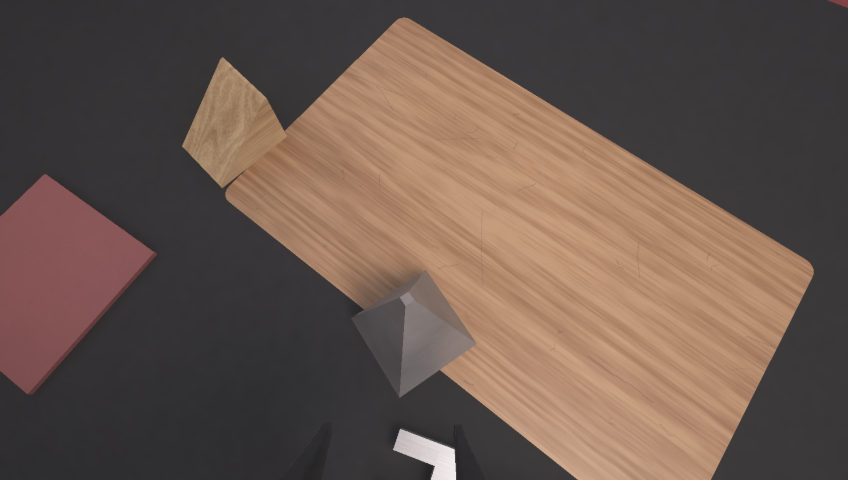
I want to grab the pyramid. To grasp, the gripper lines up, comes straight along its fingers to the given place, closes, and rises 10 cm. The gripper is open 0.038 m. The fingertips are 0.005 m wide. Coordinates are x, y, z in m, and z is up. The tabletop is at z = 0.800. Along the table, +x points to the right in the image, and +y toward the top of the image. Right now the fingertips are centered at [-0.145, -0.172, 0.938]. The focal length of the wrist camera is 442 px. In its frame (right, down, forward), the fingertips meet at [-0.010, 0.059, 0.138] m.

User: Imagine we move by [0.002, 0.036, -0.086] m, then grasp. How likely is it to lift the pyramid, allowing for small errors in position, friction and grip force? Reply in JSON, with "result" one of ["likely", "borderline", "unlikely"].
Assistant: {"result": "unlikely"}

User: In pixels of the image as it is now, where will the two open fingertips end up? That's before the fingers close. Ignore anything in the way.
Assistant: [373, 341] and [446, 342]

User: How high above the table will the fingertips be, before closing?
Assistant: 0.052 m

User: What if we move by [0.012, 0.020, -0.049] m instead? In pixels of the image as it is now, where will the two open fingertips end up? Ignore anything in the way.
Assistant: [385, 369] and [473, 370]

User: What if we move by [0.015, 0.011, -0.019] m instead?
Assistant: [386, 389] and [491, 391]
